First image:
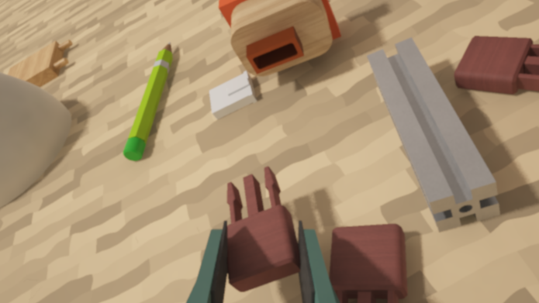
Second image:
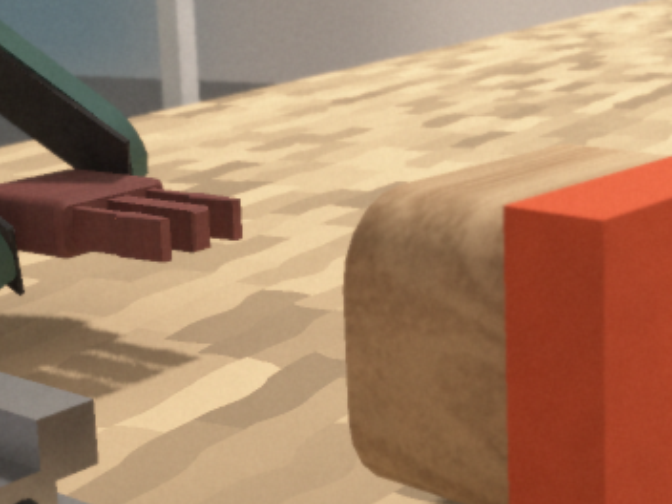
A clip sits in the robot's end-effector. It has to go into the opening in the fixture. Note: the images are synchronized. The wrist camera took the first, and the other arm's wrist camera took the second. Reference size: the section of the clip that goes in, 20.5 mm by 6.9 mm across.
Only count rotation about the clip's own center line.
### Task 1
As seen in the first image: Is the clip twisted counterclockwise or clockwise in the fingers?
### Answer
counterclockwise

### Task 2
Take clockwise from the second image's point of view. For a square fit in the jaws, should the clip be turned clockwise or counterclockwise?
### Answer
counterclockwise

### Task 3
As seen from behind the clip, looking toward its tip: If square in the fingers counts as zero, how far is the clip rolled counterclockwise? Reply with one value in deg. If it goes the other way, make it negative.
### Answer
+26
